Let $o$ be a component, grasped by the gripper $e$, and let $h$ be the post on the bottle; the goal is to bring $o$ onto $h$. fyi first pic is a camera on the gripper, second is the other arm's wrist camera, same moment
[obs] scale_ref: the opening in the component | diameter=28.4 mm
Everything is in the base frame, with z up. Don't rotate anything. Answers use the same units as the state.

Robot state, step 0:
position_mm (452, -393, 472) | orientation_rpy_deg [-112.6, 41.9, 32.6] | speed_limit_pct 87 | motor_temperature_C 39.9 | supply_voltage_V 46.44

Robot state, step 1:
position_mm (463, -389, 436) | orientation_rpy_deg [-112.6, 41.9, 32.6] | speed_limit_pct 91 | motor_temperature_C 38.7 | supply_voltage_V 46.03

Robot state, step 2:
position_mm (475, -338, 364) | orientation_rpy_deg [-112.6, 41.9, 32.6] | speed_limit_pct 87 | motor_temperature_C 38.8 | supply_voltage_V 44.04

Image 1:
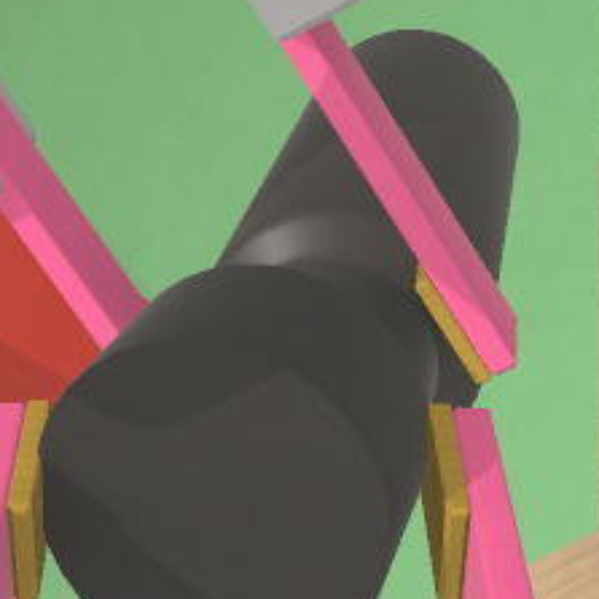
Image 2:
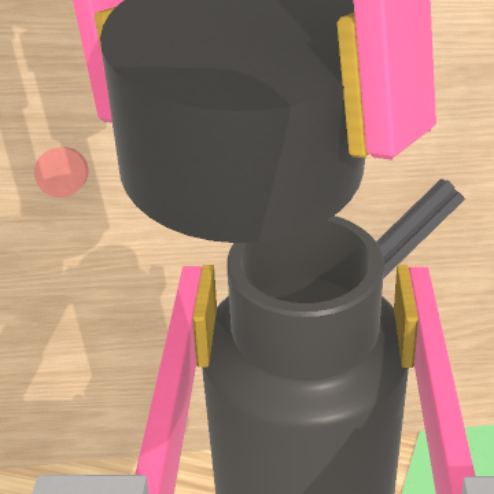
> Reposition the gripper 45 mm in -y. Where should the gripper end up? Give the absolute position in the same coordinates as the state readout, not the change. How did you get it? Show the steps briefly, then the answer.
Now at (475, -338, 364)
Move by (0, -45, 0)
x: 475 + 0 = 475
y: -338 - 45 = -383
z: 364 + 0 = 364
Answer: (475, -383, 364)

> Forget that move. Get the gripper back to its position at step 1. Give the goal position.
(463, -389, 436)

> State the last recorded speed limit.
87%
